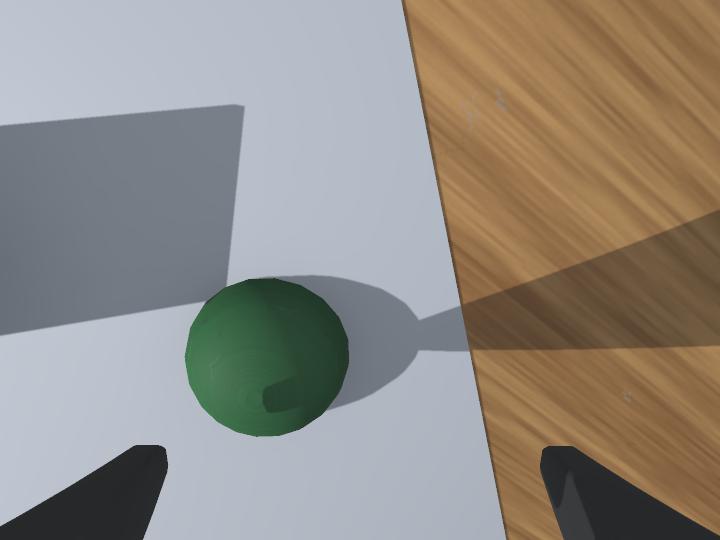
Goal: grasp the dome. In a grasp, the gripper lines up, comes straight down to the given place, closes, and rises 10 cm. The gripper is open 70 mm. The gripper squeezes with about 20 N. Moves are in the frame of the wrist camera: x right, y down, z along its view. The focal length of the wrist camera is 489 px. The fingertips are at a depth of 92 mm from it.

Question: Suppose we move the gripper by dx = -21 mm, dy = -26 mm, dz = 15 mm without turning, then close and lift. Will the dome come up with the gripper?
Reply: No
